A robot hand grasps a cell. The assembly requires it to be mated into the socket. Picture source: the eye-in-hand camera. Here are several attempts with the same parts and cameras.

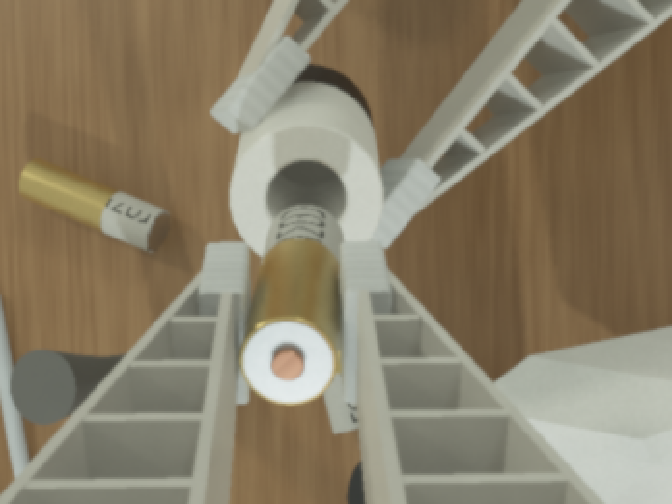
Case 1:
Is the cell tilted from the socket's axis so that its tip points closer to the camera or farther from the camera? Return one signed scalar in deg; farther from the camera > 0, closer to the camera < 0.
1

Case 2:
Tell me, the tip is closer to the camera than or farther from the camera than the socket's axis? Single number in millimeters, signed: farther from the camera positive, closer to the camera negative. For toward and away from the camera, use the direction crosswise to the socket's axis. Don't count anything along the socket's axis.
3.2
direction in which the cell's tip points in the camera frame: [0.04, -0.44, 0.90]
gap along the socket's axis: 13.7 mm

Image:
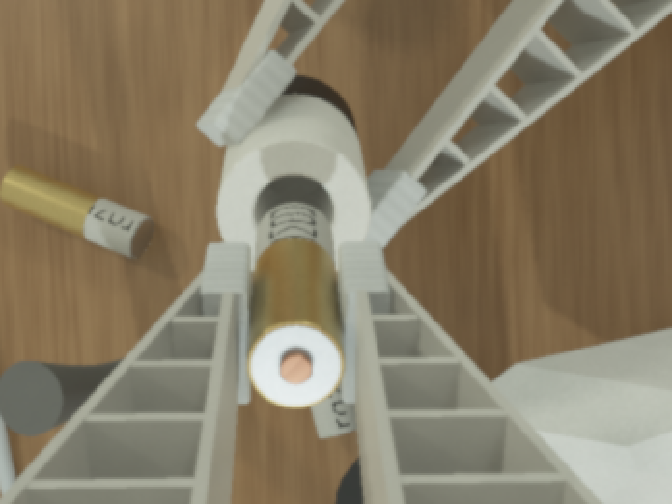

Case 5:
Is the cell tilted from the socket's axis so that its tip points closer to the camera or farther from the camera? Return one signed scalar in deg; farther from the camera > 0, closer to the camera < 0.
0

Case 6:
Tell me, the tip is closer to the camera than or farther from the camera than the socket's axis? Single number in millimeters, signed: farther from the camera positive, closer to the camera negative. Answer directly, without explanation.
0.0
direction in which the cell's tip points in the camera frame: [-0.03, -0.46, 0.89]
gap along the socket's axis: 13.1 mm

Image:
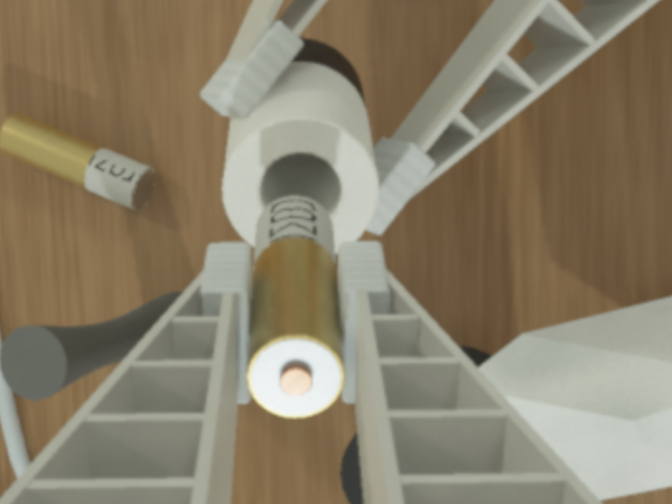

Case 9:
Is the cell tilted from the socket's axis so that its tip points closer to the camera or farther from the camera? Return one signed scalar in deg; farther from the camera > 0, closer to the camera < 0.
1

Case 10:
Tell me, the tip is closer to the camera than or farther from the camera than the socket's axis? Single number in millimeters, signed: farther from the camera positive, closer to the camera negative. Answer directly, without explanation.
2.4
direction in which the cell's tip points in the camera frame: [-0.03, -0.52, 0.86]
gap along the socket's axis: 11.8 mm

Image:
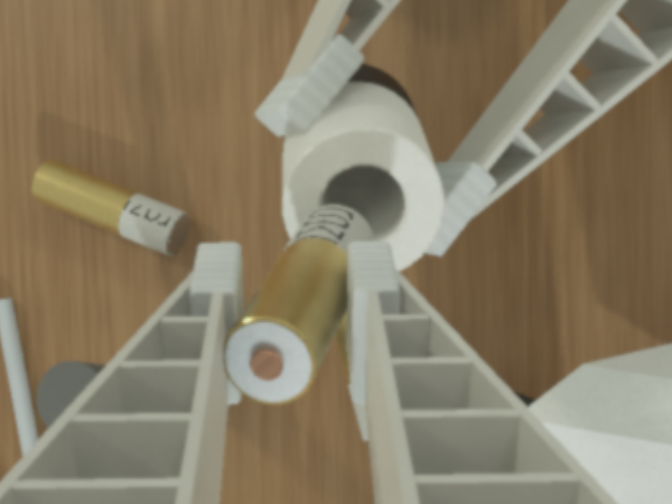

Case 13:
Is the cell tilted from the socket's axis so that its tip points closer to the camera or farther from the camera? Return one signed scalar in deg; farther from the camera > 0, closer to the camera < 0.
2

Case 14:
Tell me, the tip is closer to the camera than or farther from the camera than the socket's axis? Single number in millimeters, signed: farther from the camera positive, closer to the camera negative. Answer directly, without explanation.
4.4
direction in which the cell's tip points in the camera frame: [0.21, -0.44, 0.88]
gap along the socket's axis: 3.9 mm

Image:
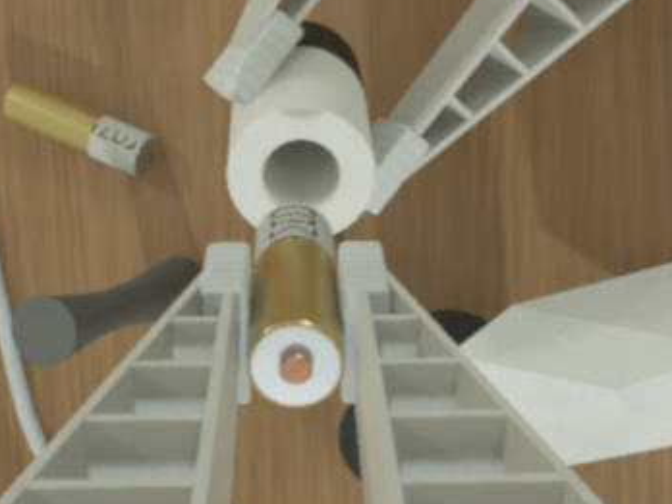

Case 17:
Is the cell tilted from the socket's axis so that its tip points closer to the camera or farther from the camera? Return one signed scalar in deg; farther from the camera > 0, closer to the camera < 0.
8

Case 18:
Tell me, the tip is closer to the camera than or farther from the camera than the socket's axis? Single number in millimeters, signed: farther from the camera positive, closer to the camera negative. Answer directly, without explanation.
1.1
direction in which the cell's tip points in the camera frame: [-0.03, -0.46, 0.89]
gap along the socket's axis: 23.4 mm
